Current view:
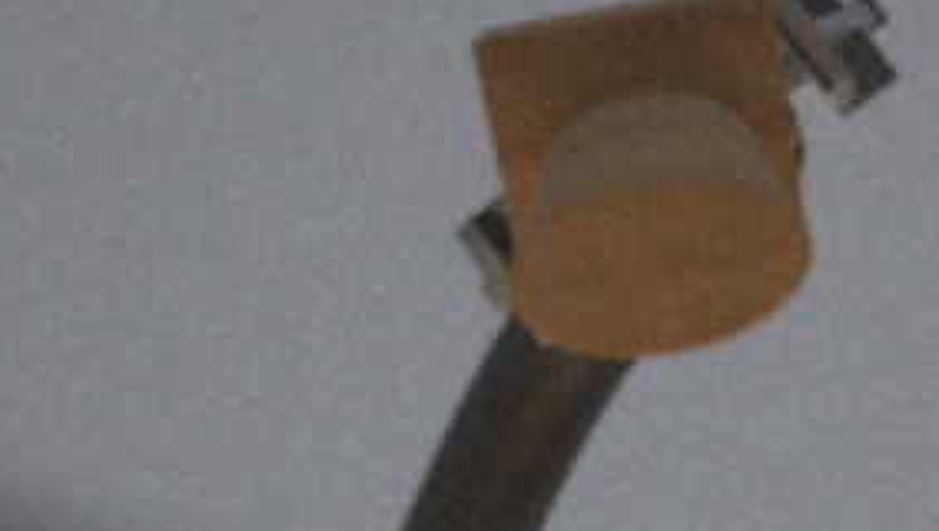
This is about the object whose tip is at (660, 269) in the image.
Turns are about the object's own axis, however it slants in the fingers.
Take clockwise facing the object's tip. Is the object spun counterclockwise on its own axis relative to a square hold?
No
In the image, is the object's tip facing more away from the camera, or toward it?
Toward
